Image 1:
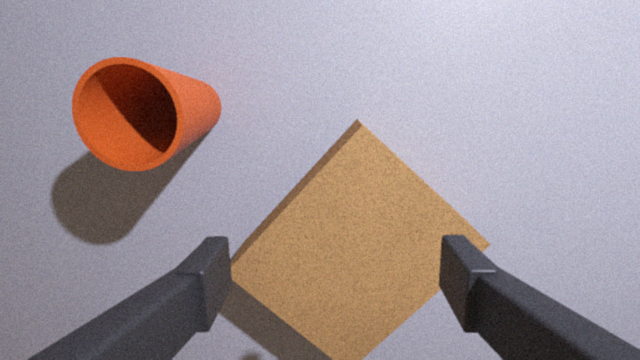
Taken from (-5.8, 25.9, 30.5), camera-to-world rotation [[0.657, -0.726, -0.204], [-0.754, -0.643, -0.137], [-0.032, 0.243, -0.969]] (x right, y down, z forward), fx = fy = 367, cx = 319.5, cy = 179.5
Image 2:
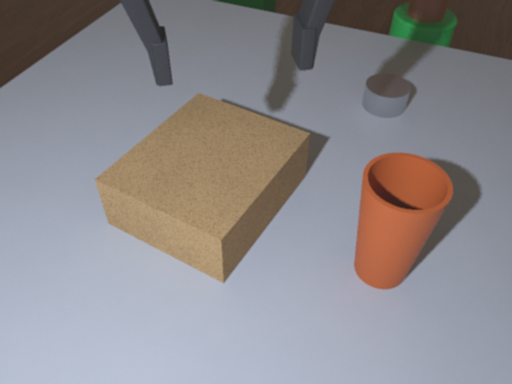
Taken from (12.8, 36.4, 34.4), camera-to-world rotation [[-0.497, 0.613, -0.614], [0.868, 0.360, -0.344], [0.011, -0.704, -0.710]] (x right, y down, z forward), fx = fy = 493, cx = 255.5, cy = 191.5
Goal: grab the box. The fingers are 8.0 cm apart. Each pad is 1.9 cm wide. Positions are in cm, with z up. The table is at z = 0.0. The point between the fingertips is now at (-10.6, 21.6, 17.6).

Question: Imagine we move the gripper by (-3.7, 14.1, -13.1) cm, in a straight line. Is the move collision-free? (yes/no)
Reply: no

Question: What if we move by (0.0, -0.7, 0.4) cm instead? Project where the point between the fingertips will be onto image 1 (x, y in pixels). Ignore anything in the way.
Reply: (348, 277)

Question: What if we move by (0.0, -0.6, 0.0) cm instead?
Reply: (345, 271)

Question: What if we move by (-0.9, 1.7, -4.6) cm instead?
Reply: (296, 211)

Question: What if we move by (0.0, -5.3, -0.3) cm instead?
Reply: (431, 338)

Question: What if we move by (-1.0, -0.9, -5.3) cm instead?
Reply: (333, 239)

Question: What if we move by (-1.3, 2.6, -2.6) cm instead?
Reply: (270, 219)

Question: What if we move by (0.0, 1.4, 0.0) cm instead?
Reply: (306, 238)
